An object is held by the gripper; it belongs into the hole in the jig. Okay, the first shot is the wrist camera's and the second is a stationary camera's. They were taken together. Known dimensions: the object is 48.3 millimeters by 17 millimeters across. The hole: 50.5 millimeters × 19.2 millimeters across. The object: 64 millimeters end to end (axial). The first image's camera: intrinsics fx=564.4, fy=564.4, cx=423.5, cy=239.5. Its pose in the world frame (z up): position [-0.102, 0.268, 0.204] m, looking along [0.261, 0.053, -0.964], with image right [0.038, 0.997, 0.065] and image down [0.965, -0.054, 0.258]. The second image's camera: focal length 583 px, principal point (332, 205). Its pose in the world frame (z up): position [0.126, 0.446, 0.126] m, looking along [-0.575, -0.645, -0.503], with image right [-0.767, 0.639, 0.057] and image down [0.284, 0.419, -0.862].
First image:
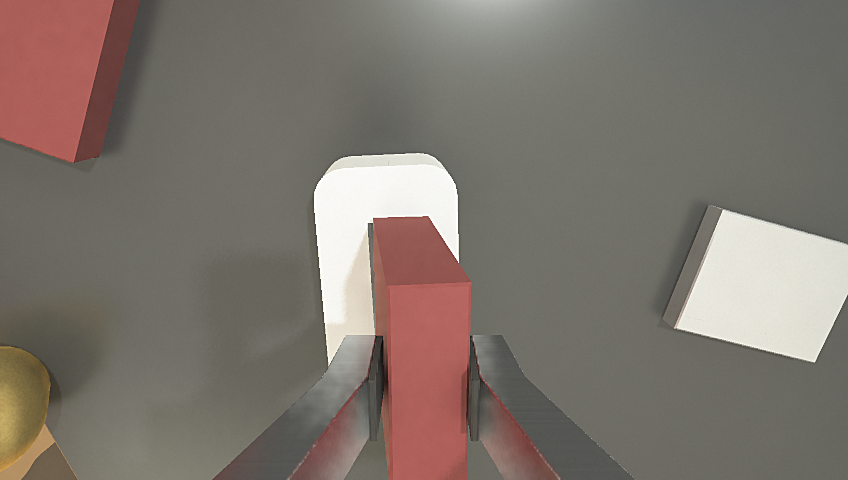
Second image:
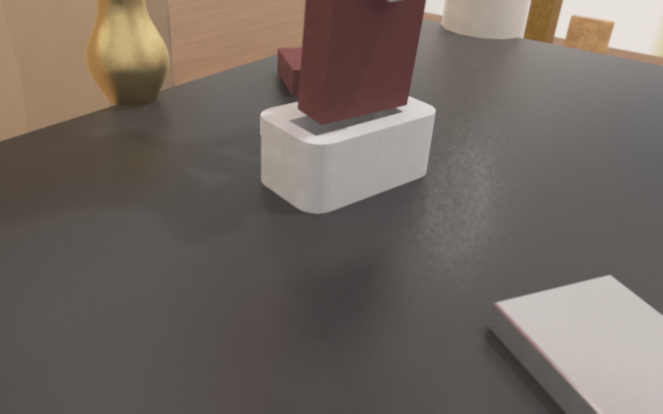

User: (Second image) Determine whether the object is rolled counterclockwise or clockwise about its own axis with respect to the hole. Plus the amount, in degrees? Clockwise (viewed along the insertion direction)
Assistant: 2° clockwise
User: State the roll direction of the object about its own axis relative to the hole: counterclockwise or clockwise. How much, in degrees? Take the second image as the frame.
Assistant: 2° clockwise
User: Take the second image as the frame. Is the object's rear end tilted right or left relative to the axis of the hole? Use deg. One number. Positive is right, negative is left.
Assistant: +3
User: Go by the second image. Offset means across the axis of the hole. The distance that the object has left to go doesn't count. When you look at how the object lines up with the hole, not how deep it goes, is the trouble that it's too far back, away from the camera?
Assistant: Yes
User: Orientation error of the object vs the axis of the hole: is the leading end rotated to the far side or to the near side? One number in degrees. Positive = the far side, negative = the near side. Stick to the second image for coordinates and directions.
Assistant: +3
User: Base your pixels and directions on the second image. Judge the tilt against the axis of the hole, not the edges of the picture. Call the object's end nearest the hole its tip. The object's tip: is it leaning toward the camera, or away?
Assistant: away
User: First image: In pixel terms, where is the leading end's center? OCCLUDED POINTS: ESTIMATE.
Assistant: (401, 290)
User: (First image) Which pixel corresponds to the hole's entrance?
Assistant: (401, 297)
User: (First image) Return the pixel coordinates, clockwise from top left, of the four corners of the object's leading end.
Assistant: (374, 219), (426, 217), (426, 357), (378, 360)
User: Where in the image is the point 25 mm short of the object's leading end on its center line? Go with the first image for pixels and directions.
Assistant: (409, 321)
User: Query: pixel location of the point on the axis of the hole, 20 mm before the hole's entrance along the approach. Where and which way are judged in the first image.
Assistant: (403, 321)
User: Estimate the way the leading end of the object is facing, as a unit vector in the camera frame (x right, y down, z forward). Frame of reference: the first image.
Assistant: [-0.13, -0.25, 0.96]
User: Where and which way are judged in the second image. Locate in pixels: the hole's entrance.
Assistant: (347, 116)
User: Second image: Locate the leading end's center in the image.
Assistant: (353, 108)
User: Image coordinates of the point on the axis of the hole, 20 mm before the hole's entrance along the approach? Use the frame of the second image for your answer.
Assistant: (351, 71)
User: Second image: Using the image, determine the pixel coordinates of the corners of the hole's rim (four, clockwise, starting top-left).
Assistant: (287, 120), (374, 99), (403, 111), (316, 136)
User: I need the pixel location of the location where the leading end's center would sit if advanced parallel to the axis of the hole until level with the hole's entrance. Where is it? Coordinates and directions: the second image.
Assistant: (353, 114)
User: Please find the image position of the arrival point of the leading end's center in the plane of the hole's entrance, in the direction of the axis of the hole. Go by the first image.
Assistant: (401, 287)
